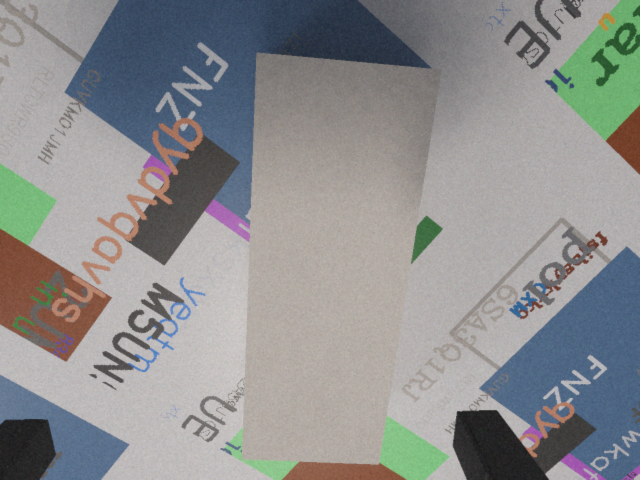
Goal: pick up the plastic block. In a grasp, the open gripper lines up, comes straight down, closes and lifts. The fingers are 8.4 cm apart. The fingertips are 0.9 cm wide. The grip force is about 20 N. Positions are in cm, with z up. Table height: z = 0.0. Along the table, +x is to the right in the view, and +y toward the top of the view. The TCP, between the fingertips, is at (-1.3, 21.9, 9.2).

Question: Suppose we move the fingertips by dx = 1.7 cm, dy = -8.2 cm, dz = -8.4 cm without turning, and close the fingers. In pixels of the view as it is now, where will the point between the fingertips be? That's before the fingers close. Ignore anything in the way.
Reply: (321, 443)

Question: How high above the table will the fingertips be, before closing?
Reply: 0.8 cm

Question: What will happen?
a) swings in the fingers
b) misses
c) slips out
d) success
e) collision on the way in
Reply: b

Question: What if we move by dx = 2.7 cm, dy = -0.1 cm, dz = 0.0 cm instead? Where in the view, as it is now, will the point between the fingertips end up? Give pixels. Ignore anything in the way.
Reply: (384, 434)

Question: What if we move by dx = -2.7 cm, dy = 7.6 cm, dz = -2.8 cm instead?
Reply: (126, 52)

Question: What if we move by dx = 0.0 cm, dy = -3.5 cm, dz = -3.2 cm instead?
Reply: (272, 450)

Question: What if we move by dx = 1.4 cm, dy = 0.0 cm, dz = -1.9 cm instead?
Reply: (320, 375)

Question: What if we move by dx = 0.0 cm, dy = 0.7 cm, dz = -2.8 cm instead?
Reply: (265, 335)

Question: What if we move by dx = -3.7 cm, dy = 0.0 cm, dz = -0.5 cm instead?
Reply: (86, 419)

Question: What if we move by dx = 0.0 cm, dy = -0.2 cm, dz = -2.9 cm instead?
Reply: (267, 360)
